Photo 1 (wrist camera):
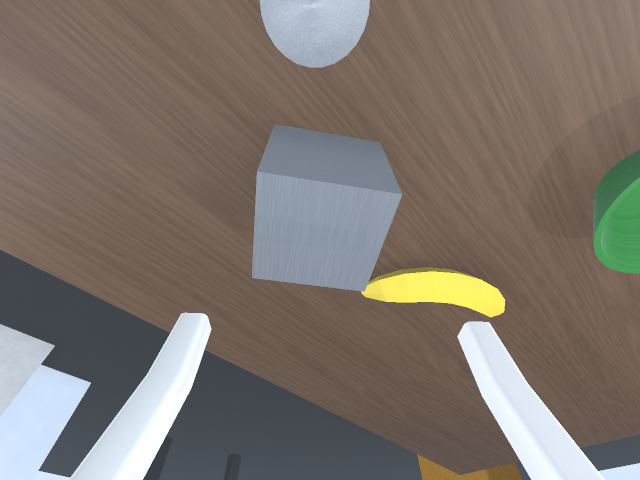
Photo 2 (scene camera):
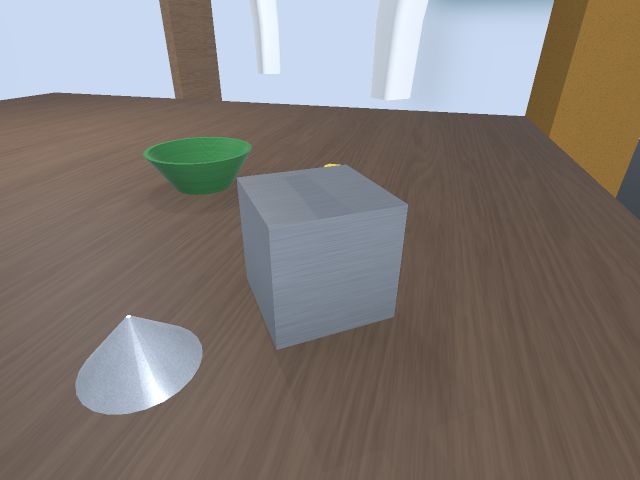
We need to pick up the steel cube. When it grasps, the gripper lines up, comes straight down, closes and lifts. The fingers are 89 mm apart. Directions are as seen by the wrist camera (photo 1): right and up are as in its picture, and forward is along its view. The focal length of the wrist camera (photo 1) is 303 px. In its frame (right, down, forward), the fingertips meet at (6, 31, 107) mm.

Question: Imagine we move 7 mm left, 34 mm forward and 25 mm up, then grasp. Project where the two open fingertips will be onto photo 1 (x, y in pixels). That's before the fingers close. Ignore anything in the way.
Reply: (221, 249) and (412, 256)

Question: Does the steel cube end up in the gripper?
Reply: No
